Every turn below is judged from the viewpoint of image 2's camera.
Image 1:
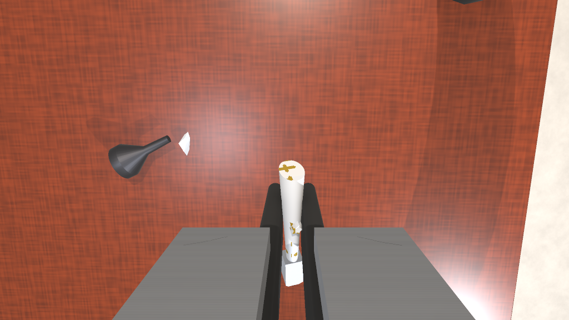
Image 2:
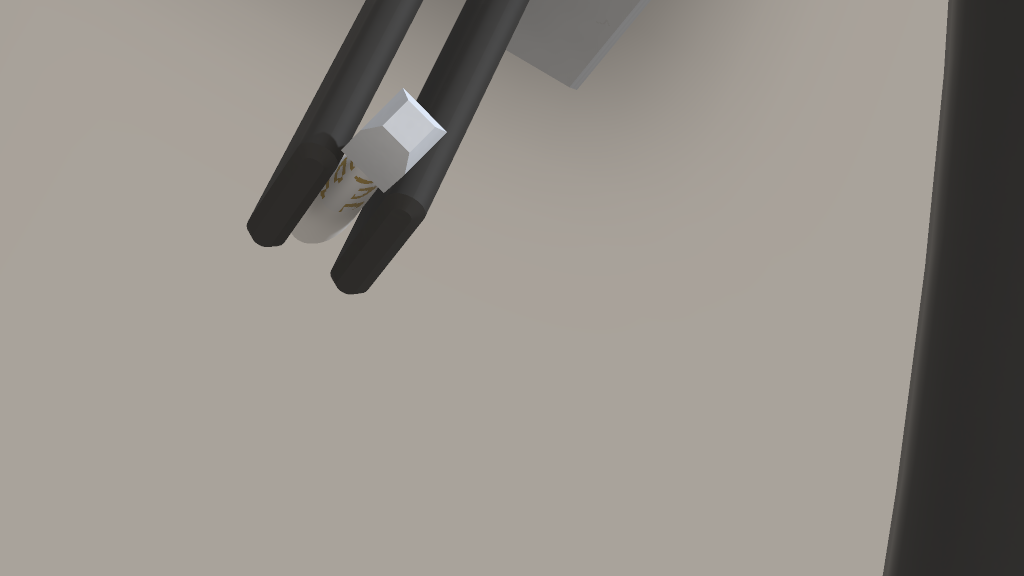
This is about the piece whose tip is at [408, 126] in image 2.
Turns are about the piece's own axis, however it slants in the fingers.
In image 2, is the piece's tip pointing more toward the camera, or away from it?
Toward
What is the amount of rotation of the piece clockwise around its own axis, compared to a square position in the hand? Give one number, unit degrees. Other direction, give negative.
16
